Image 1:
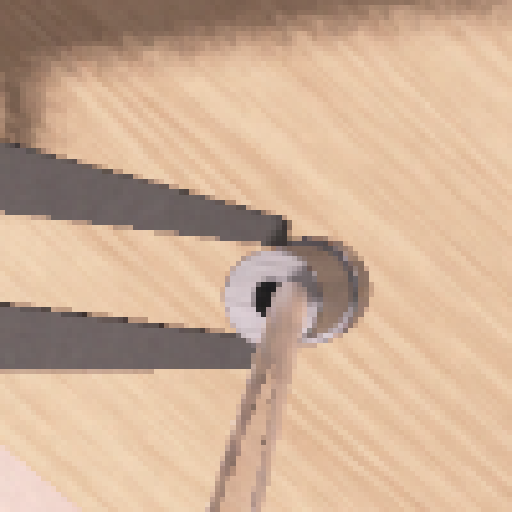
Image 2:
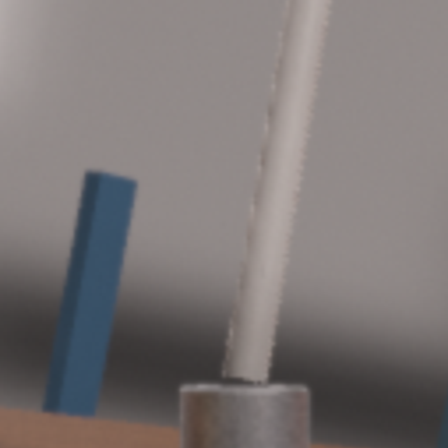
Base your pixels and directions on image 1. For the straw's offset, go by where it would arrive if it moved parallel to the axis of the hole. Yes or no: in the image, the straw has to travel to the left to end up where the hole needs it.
Yes
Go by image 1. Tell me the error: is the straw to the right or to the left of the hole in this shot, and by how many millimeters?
To the right, 3.2 millimeters
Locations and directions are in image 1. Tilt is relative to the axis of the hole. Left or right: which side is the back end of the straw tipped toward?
Right
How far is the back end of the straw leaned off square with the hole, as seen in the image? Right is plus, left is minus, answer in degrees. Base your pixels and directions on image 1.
7°
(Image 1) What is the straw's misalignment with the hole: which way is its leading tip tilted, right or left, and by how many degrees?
Left, 7 degrees
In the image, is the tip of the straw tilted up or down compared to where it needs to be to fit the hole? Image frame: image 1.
up
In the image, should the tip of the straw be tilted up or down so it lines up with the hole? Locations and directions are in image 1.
down
